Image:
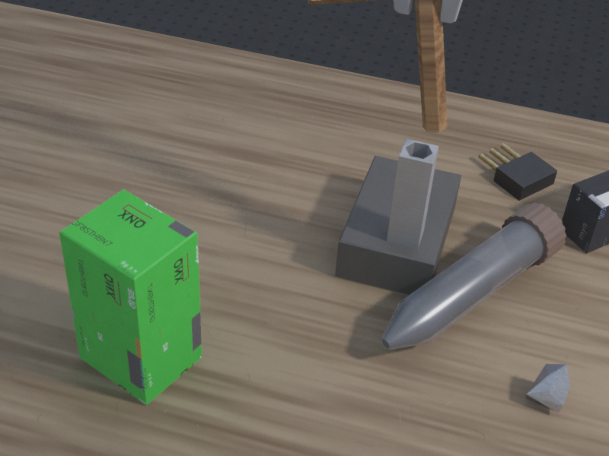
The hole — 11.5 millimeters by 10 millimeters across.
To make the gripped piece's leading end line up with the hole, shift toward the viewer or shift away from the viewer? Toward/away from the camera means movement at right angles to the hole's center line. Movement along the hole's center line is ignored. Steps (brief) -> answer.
Tip at [435, 127], hole at [419, 150]
Gap along the axis ≈ 10.3 mm
Pushed straight in, it lands at [431, 148]
Its miss has a component of 4.3 px away from the viewer
Scale that way ≈ 1.46 px/mm
Offset = 4.3 / 1.46 = 2.9 mm
Final answer: toward
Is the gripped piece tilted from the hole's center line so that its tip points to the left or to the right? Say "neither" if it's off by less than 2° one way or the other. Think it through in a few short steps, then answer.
Tip at [435, 127]
50 mm back along its center line: [428, 9]
If it were straight, that would be at [453, 18]
The difference has a component of 26.4 px to the left
At about 2.69 px/mm, that's 26.4 / 2.69 = 9.8 mm
Its top leans asin(9.8 / 50) = 11° that way, so its tip points to the right
Final answer: right
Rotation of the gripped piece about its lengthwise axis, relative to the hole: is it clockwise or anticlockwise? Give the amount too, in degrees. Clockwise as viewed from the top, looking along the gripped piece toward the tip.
clockwise, 1°
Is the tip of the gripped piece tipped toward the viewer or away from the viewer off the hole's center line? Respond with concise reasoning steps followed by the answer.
If it were straight, the gripped piece would be seen about 55° from end-on
It's seen about 63° from end-on
Its top leans 63 - 55 = 8° away from the viewer, so its tip points toward the viewer
Final answer: toward
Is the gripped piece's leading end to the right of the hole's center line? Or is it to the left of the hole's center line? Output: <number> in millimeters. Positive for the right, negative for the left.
4.9
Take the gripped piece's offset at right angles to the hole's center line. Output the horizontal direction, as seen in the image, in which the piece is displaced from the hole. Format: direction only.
right
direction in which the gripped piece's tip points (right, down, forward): [0.12, 0.84, 0.53]
